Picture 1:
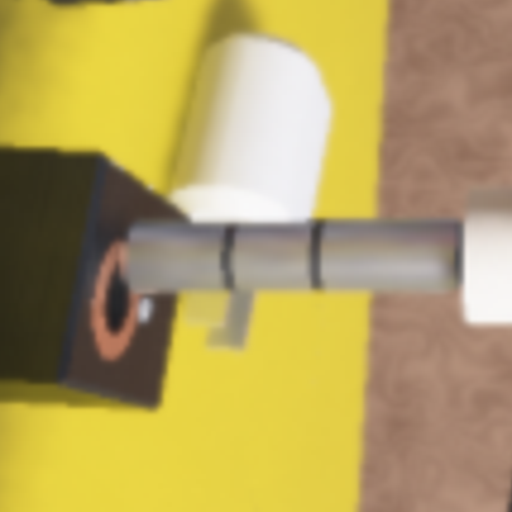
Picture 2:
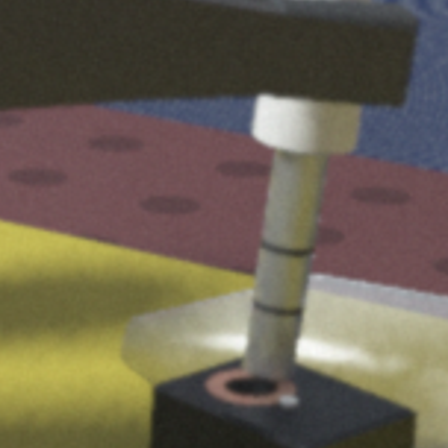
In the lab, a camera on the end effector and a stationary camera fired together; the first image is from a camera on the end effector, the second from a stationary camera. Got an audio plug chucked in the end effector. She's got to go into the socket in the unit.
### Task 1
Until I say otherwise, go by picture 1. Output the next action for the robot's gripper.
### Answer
Tilt the audio plug's rear end 4° down in the image and 3° toward the camera, pivoting on its tip. Move the audio plug 3.6 mm down in the image. Then push it straight in.
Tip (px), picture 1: (126, 256)
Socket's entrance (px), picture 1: (118, 297)
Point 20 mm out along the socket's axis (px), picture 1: (345, 310)
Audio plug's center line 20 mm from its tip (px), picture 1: (355, 254)
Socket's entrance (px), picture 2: (251, 387)
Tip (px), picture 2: (267, 376)
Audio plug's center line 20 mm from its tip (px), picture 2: (291, 220)
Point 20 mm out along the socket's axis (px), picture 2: (260, 230)
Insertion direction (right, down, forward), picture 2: [-0.02, 0.94, 0.34]
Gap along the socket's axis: 0.3 mm
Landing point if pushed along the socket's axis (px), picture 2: (267, 378)
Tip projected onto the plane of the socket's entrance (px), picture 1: (122, 256)
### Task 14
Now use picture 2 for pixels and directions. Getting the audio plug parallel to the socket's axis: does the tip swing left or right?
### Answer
Right
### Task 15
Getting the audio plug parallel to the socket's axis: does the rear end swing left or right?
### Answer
Left
